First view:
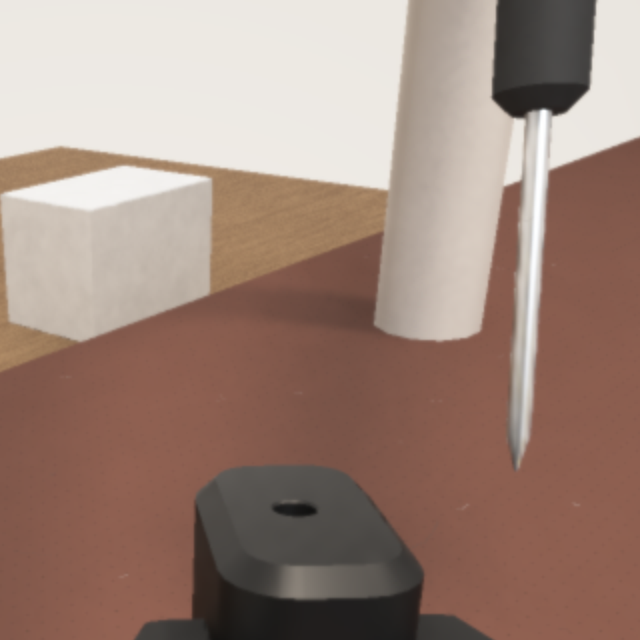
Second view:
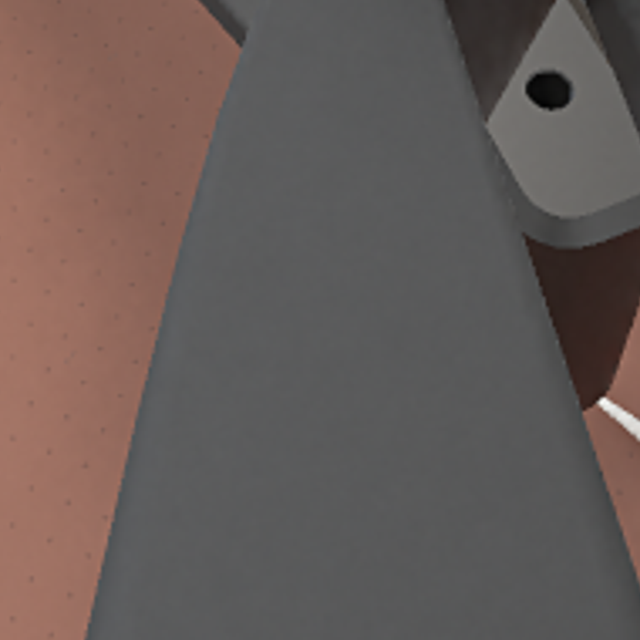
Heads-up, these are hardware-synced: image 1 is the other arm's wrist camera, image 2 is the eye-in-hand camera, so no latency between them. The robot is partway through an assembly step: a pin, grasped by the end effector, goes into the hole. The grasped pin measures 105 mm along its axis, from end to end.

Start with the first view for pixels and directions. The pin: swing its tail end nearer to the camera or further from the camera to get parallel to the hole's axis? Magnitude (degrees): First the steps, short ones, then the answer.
If it were straight, the pin would be seen about 73° from end-on
It's seen about 84° from end-on
Its tail end leans 84 - 73 = 11° further from the camera, so its tip points nearer to the camera
Answer: 11° nearer
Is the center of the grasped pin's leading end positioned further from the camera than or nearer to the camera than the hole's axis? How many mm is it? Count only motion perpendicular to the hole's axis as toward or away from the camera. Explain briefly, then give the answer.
The first view: tip at [515, 470], hole at [295, 508]
The second view: tip at [356, 251], hole at [549, 89]
Let g be the gap along the axis, d the offset away from the first view's camera, and s the offset to the right in the first view
s ≈ 23.9 mm
In the first view it looks 5.9 mm out along the axis: 0.94 g + 0.34 d - 0.04 s = 5.9
In the second view it looks -21.2 mm out along the axis: 0.52 g - 0.8 d - 0.29 s = -21.2
Solving: g = 0.7 mm, d = 18.3 mm
Answer: 18.3 mm further
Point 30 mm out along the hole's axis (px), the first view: [315, 223]
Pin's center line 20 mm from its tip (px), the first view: [527, 297]
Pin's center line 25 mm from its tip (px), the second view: [386, 186]
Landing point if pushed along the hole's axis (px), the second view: [355, 254]
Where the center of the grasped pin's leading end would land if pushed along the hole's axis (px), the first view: [515, 475]
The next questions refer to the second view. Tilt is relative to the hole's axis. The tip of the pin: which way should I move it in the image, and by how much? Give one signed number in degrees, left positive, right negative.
-7°
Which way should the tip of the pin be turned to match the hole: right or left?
Right
